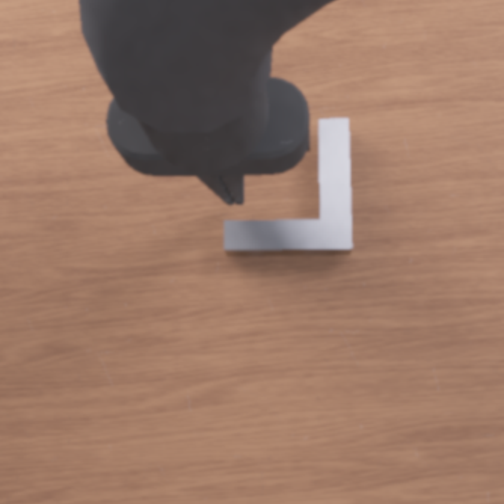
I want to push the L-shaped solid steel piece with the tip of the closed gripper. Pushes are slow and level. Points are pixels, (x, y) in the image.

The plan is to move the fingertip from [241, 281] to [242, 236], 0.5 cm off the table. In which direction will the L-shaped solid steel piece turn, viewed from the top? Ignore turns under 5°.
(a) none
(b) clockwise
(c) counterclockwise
b
